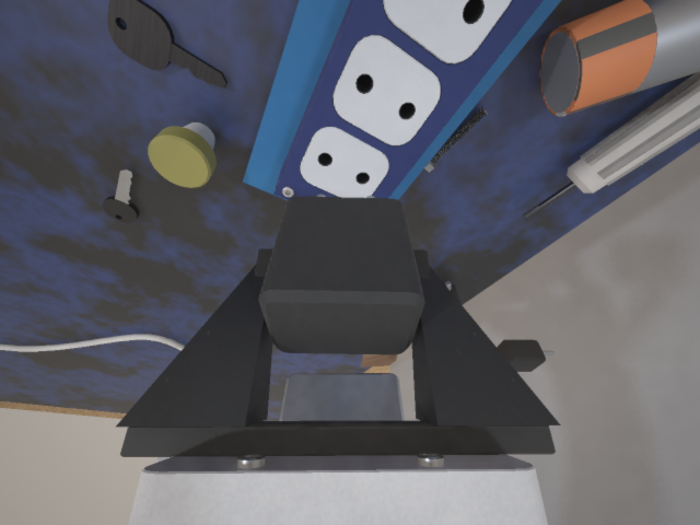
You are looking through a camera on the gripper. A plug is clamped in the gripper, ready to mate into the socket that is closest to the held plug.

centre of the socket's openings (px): (344, 169)
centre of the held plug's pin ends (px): (345, 199)
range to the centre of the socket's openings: 13.4 cm
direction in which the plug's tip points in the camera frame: [0.01, -0.71, 0.71]
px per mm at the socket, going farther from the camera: 2.0
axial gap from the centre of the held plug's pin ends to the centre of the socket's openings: 24.2 mm
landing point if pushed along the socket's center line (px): (345, 166)
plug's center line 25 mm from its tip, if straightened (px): (345, 244)
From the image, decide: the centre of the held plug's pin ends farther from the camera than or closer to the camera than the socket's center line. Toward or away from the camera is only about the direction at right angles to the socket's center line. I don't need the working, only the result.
closer
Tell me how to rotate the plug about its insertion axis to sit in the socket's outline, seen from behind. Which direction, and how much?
Clockwise, 28 degrees
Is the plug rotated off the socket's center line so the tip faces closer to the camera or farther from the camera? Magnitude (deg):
3 degrees farther
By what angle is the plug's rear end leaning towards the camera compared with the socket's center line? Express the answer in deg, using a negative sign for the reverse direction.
3
